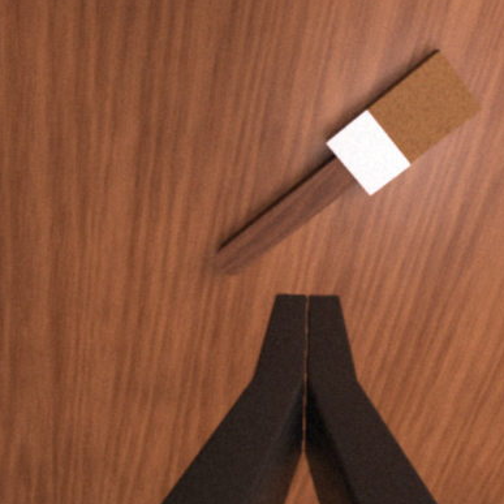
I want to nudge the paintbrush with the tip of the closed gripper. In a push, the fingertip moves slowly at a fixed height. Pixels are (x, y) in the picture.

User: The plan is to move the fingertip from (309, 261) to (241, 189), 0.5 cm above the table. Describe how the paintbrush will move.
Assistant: It slides, and turns clockwise by about 30° (seen from above).
